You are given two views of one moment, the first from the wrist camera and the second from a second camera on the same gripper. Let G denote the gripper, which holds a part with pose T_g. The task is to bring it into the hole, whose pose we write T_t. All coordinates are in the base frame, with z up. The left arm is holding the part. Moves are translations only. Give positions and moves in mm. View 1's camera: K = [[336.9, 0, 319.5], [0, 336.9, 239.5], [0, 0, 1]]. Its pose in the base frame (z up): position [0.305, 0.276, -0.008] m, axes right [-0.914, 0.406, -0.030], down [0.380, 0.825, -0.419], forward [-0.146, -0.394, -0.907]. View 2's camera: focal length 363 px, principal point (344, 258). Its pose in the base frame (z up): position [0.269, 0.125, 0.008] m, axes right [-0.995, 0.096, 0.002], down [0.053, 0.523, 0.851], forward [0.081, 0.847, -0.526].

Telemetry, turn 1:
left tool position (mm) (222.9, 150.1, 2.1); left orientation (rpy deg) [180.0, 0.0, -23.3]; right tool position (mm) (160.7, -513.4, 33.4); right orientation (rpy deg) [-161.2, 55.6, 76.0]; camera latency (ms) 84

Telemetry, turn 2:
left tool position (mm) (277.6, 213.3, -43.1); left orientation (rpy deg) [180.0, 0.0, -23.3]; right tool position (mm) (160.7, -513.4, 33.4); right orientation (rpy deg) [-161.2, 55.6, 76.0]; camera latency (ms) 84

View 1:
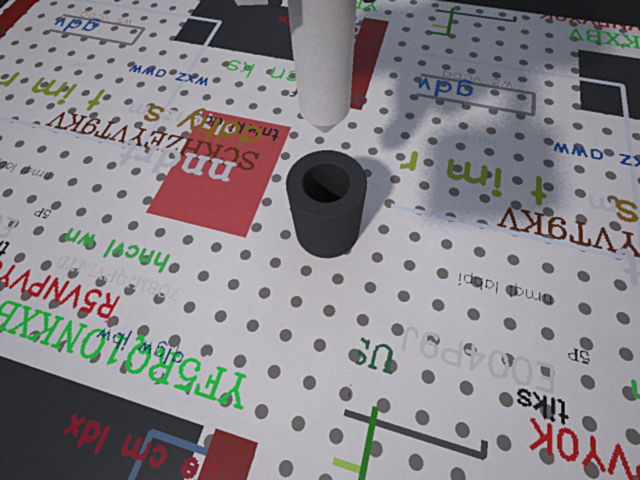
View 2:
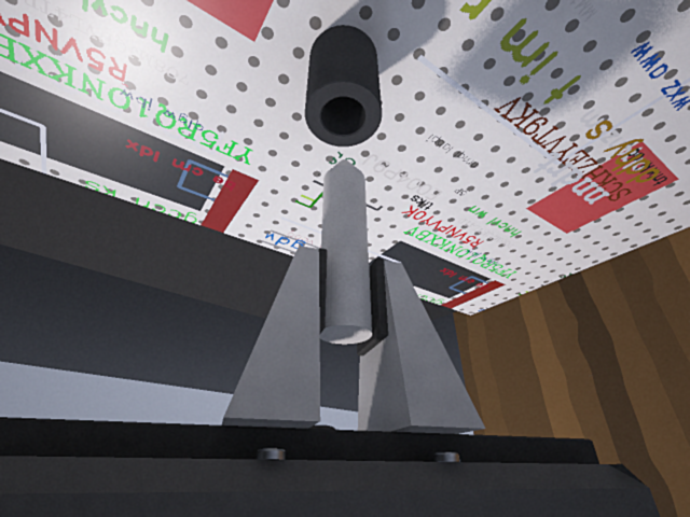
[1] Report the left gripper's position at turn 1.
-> (222.9, 150.1, 2.1)
